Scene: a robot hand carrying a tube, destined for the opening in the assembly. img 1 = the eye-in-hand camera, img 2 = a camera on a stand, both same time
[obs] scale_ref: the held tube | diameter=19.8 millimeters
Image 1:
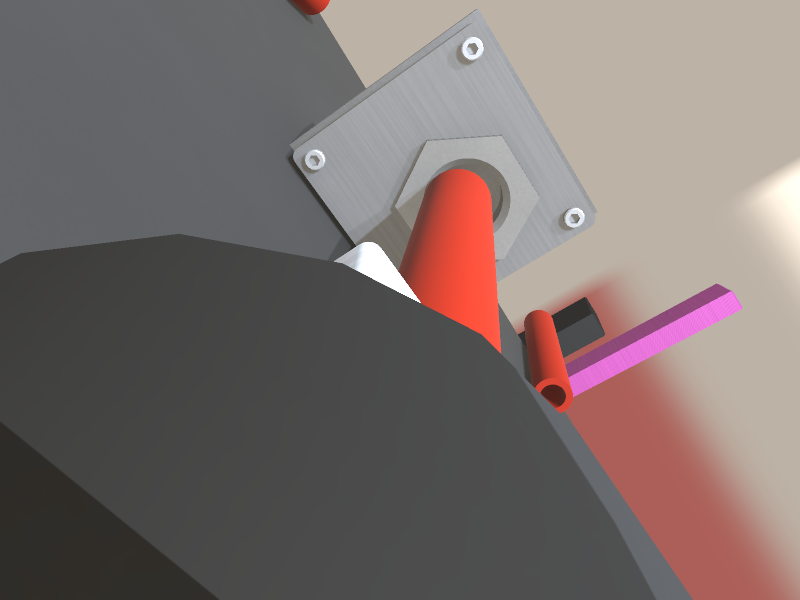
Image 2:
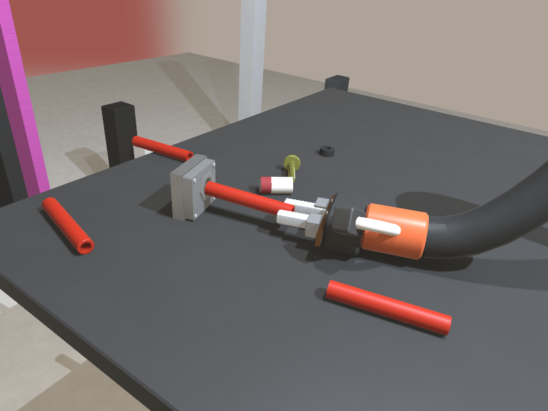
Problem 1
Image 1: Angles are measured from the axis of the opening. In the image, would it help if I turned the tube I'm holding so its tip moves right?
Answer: No
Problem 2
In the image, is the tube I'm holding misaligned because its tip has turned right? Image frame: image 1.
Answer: Yes
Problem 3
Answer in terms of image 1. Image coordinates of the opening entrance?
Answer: (466, 201)
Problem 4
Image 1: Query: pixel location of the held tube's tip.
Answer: (457, 202)
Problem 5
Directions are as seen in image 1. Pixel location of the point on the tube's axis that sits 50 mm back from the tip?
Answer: (450, 256)
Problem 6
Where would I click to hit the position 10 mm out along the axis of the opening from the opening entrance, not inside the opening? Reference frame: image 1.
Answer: (467, 210)
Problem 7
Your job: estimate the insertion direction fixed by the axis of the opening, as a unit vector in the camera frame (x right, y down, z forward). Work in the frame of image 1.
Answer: [0.06, -0.38, 0.92]
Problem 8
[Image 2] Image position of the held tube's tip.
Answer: (208, 188)
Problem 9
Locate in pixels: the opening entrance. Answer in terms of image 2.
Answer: (208, 186)
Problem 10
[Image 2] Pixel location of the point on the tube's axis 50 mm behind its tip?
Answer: (240, 197)
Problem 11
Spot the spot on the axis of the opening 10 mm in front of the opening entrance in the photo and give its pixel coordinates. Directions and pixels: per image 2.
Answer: (214, 187)
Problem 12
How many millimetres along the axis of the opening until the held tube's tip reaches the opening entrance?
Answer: 0.7 mm
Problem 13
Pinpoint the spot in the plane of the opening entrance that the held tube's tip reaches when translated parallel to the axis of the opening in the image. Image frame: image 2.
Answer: (207, 187)
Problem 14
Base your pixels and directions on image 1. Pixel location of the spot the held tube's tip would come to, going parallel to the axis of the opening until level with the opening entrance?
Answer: (457, 202)
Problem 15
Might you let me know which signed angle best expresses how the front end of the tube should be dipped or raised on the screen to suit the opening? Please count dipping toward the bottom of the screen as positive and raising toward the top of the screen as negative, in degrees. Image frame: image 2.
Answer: +3°
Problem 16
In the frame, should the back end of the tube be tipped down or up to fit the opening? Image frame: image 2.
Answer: up
